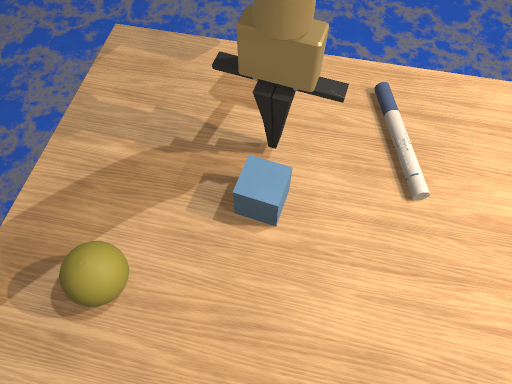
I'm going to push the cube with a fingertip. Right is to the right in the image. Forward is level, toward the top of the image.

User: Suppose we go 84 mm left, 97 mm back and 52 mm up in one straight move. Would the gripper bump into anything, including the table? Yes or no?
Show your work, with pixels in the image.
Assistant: Path of the gripper's tip: (274, 141) to (172, 202)
Height above the table: 12 mm to 65 mm
After 39 mm, a finger hits the cube at (248, 155).
Answer: Yes
